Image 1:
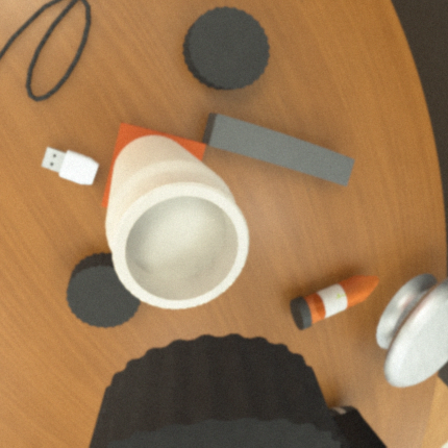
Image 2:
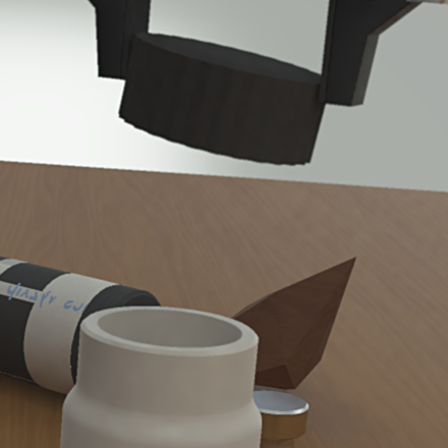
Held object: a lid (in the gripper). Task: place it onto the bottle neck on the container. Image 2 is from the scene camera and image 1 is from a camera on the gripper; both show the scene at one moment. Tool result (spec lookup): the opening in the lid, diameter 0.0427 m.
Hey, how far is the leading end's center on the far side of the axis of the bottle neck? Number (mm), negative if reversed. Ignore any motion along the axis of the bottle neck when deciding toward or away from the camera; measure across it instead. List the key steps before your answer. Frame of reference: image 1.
Image 1: leading end at [211, 414], bottle neck at [183, 251]
Image 2: leading end at [214, 136], bottle neck at [169, 327]
Let g be the gap along the axis, d the offset away from image 1's camera, and s the offset to the right in image 1
s ≈ -5.2 mm
In image 1 it looks 36.1 mm out along the axis: 0.45 g + 0.89 d + 0.05 s = 36.1
In image 2 it looks 45.9 mm out along the axis: 0.97 g + 0.25 d + 0.02 s = 45.9
Solving: g = 42.4 mm, d = 19.4 mm
Answer: 19.4
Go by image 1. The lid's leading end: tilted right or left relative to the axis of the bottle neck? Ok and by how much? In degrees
9° right
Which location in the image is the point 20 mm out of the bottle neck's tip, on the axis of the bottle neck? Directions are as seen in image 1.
[196, 287]
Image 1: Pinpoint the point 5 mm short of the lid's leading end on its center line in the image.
[211, 432]
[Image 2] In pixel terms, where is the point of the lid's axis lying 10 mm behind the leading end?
[224, 95]
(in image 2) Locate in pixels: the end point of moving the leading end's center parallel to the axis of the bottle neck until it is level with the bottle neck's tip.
[199, 310]
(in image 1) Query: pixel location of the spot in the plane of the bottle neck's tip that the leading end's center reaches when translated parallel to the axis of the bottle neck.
[183, 308]
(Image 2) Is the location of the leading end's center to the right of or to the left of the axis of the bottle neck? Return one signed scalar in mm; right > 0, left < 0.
6.5
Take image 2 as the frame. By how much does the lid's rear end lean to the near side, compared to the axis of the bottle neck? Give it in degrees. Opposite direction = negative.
3
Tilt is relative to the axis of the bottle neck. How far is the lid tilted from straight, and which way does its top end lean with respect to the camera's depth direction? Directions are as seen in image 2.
3 degrees, top end toward the camera
